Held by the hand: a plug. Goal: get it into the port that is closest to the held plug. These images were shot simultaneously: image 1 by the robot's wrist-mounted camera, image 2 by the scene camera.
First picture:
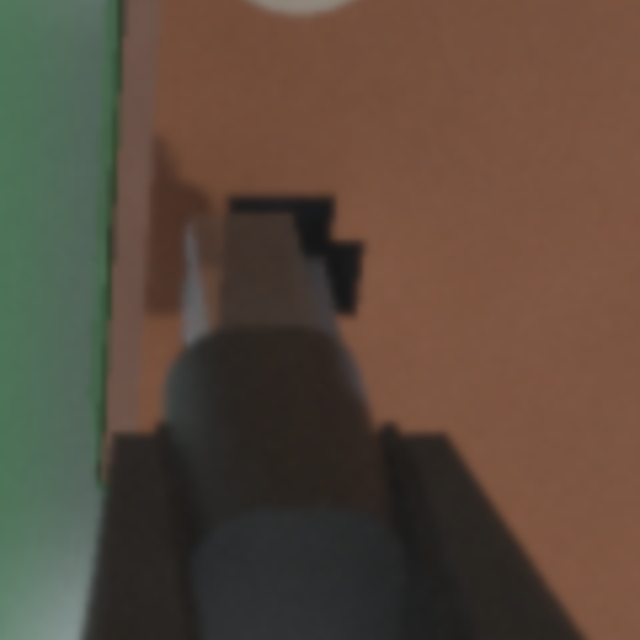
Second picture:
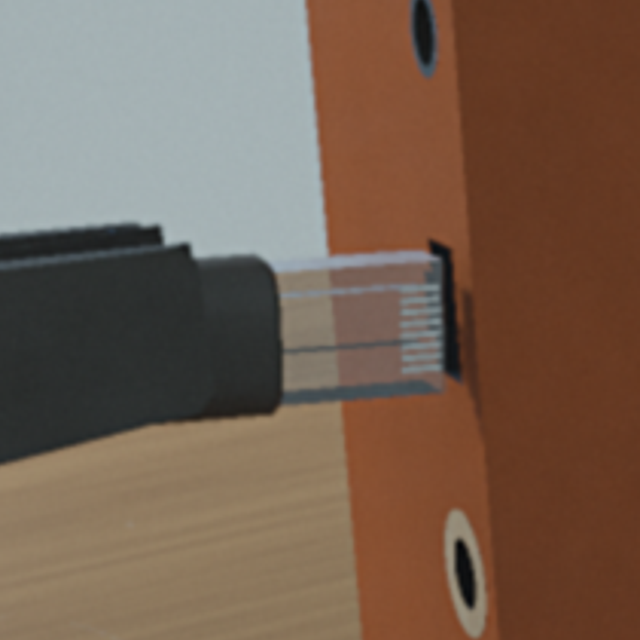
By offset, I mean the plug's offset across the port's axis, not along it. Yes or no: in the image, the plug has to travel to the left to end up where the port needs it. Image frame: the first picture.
No

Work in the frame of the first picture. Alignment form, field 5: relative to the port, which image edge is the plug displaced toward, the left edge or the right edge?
Left edge

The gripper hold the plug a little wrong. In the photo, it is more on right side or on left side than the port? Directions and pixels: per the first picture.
Left side

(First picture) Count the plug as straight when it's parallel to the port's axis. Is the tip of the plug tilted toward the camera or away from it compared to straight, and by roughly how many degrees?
Toward the camera, 4°

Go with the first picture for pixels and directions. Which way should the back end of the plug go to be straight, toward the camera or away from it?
Toward the camera, by 4°.

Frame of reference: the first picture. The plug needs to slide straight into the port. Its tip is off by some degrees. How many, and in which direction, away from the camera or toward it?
4 degrees, toward the camera.

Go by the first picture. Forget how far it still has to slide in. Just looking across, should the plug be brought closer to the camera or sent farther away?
farther away
